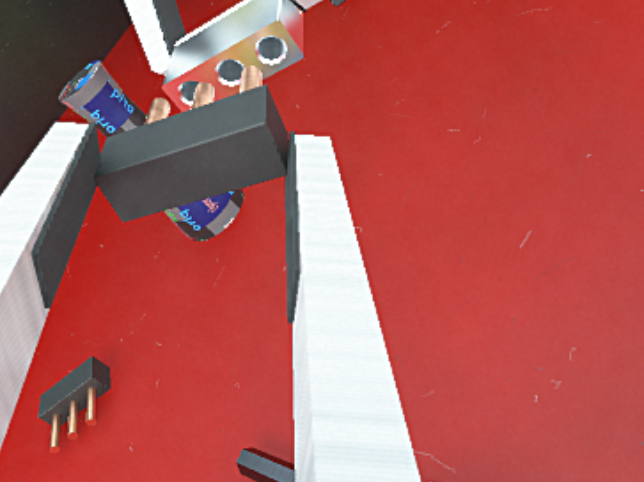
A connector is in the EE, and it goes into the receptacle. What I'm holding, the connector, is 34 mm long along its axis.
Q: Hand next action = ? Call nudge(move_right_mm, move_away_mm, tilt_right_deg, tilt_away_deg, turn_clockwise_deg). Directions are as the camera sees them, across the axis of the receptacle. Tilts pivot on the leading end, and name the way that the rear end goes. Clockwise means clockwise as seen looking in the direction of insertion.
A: nudge(5.3, -0.4, -1, 4, -12)
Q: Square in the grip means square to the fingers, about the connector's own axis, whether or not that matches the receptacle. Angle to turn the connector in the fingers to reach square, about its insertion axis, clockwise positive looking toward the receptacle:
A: +24°
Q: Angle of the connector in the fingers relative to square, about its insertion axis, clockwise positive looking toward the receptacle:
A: -24°
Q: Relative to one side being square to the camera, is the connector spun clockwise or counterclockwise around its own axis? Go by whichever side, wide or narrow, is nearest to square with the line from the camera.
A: counterclockwise
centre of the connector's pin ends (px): [205, 90]
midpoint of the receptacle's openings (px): [230, 72]
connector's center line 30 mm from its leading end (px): [191, 164]
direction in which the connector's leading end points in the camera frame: [0.06, -0.61, 0.79]
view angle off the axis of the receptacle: 32°
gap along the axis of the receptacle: 9.6 mm
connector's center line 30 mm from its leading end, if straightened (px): [188, 172]
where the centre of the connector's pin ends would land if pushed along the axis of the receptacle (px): [209, 69]
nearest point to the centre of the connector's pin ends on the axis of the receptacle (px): [227, 93]
